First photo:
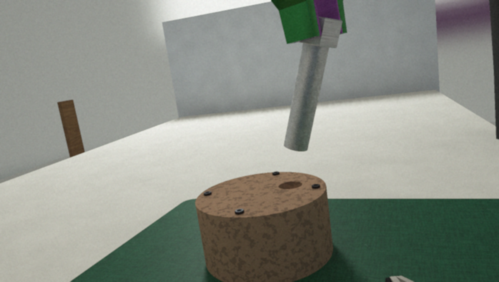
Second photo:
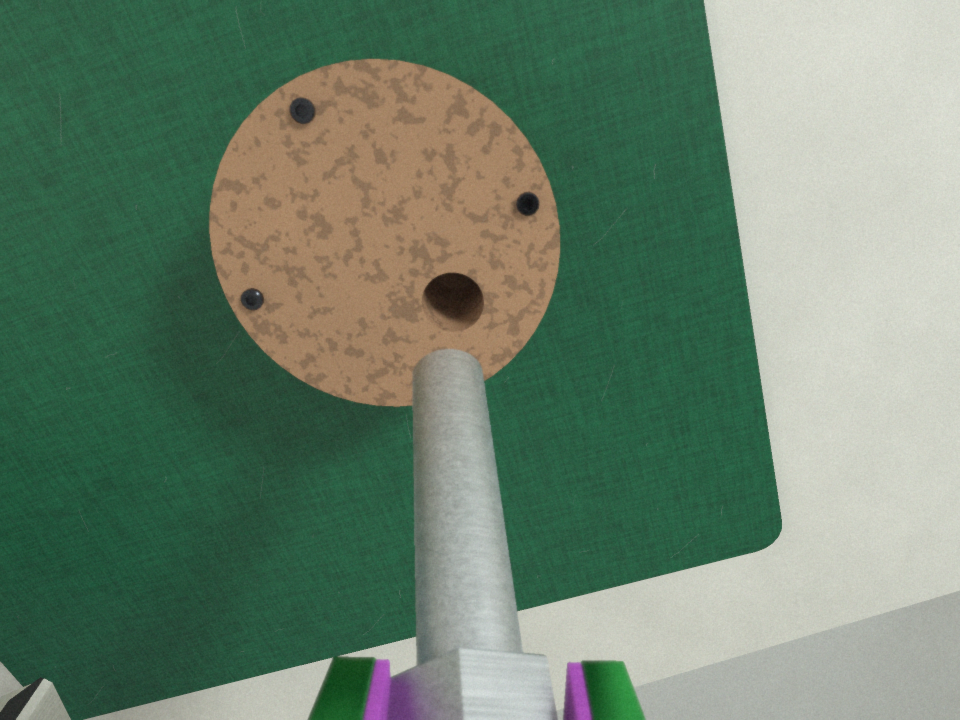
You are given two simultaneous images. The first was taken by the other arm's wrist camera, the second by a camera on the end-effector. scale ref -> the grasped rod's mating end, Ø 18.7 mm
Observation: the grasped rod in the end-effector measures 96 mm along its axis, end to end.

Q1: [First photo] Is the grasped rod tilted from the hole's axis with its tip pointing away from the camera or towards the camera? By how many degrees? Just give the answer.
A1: Away, 6°
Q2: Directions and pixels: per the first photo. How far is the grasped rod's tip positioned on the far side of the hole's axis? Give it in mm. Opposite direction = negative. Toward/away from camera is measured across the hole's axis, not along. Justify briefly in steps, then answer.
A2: The first photo: tip at (295, 147), hole at (290, 185)
The second photo: tip at (447, 375), hole at (452, 302)
Let g be the gap along the axis, d the offset away from the first photo's camera, and s the offset to the right in the first photo
s ≈ 7.8 mm
In the first photo it looks 28.4 mm out along the axis: 0.95 g + 0.31 d = 28.4
In the second photo it looks 0.4 mm across the axis (right is positive): 0.76 d + 0.65 s = 0.4
Solving: g = 31.9 mm, d = -6.1 mm
Answer: -6.1
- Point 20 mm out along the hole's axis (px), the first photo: (287, 161)
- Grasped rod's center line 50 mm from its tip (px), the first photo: (308, 83)
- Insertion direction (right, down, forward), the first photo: [0.14, 0.97, 0.19]
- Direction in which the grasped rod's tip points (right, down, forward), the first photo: [-0.15, 0.94, 0.31]
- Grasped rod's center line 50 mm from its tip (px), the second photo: (460, 540)
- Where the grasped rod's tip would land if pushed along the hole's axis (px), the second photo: (451, 333)
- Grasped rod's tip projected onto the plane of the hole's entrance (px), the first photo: (300, 186)
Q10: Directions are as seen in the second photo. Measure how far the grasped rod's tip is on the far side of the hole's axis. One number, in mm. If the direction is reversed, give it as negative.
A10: 10.0
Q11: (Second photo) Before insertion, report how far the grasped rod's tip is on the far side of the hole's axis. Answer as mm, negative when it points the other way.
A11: 10.0
